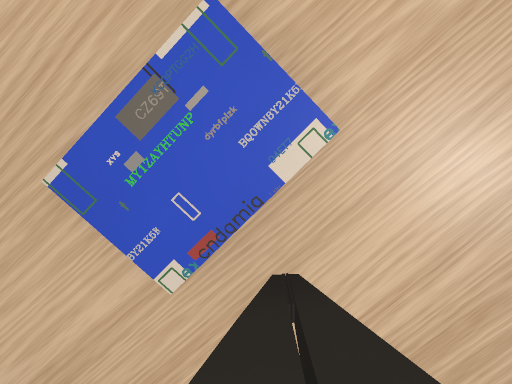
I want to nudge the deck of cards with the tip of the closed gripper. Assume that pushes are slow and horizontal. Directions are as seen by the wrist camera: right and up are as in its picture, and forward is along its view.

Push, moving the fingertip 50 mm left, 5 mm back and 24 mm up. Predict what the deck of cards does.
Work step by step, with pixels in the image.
The push goes from [285, 280] to [151, 221].
In the image, it goes mostly left.
The center of mass is at [192, 153].
The push's line passes below the center of mass.
Pushing left, below the center of mass, turns it clockwise.
Answer: It slides, and turns clockwise by about 30° (seen from above).
